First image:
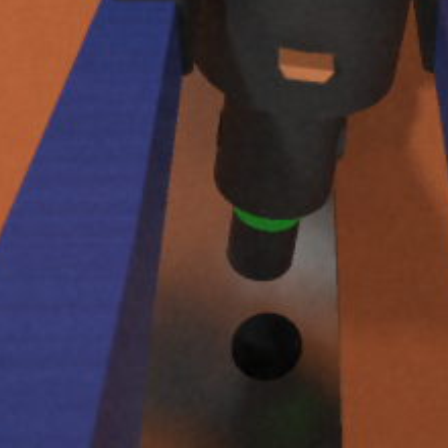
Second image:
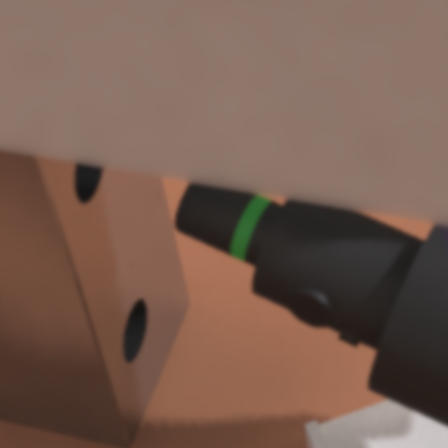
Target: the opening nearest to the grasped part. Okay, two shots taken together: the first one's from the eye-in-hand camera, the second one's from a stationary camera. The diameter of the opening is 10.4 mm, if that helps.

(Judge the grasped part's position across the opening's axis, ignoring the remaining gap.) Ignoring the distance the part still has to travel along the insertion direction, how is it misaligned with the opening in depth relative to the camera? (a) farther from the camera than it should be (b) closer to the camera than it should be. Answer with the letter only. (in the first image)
a

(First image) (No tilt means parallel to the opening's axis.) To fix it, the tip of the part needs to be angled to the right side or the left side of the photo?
It needs to be angled to the right side.

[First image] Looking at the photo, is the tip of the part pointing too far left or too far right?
It's pointing too far left.

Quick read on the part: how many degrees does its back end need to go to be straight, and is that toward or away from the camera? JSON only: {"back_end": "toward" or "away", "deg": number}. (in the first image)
{"back_end": "toward", "deg": 10}
